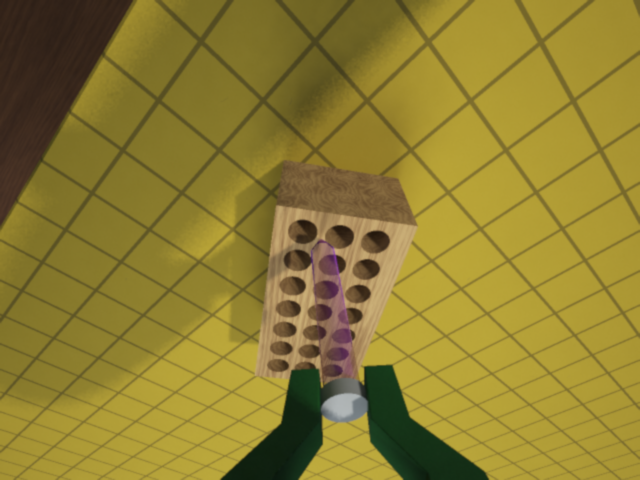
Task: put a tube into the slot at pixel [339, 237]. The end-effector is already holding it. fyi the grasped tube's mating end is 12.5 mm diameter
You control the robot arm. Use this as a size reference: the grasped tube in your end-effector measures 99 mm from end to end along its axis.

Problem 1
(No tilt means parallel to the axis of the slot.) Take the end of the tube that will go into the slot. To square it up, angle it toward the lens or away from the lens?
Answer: Toward the lens
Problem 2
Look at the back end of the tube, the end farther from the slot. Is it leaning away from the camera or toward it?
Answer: Toward it
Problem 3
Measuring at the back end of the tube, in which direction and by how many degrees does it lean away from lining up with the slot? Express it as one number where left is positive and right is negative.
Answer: -4°
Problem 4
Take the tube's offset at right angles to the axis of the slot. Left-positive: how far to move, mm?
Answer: -10 mm
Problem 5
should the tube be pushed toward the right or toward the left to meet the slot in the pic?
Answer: toward the right
